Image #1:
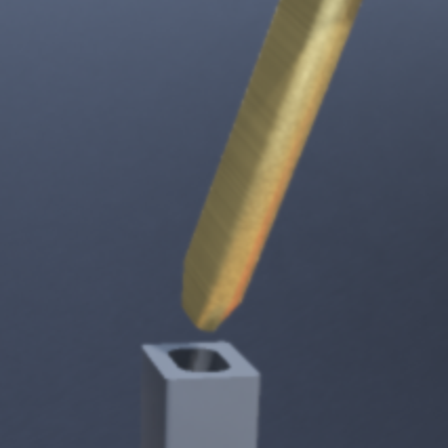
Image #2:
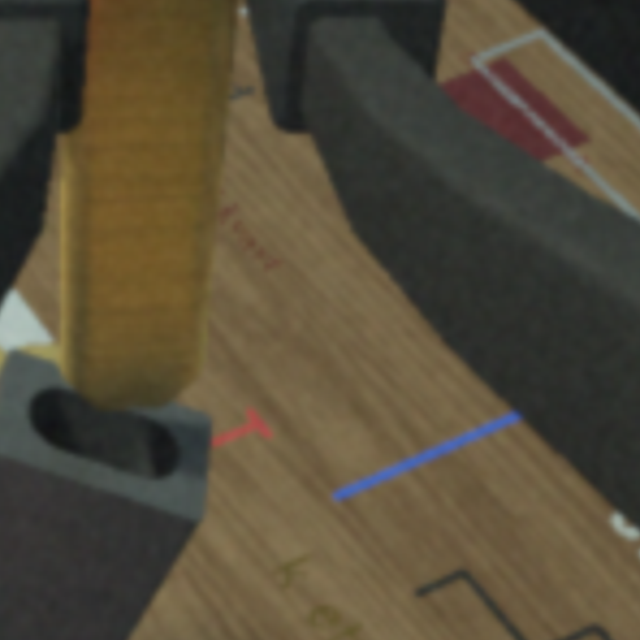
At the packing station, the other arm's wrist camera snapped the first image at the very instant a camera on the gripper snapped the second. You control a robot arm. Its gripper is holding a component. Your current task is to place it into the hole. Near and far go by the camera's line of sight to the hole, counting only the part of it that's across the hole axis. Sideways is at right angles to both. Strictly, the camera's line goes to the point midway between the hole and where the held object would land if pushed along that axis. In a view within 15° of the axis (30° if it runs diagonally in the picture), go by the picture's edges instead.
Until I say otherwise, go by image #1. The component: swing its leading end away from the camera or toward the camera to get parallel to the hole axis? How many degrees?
Toward, 13.6°

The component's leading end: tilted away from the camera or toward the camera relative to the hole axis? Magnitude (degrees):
Away, 13.6°

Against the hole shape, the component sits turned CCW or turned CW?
CCW

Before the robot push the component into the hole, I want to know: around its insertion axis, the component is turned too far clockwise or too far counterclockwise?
Too far counterclockwise
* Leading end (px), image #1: (198, 316)
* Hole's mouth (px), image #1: (198, 359)
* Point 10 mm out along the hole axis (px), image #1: (201, 254)
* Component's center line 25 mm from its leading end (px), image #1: (297, 59)
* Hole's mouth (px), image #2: (104, 433)
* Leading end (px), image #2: (130, 393)
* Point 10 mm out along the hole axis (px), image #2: (159, 333)
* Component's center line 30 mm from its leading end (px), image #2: (144, 132)
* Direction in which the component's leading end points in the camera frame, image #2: [0.06, 0.63, 0.78]
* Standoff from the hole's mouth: 4.1 mm
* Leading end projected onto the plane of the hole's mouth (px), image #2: (107, 433)
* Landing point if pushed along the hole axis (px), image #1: (197, 359)

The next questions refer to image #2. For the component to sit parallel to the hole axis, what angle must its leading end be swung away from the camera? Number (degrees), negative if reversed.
-19.1

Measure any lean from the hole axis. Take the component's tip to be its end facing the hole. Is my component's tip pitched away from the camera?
Yes.
